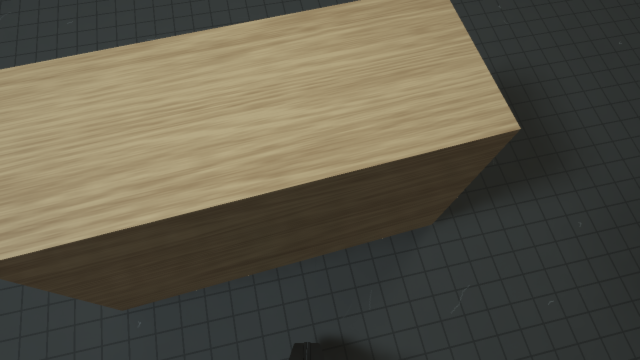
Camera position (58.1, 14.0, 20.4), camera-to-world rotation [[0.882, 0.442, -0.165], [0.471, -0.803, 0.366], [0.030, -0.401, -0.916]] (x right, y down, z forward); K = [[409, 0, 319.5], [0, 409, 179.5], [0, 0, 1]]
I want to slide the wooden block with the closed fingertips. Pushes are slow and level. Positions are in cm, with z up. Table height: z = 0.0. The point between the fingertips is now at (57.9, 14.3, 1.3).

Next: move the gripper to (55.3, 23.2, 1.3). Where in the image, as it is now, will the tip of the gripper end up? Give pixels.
(345, 160)

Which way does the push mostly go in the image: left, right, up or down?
up

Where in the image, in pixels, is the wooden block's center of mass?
(261, 168)

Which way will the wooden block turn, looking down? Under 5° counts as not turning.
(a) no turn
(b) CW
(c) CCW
c
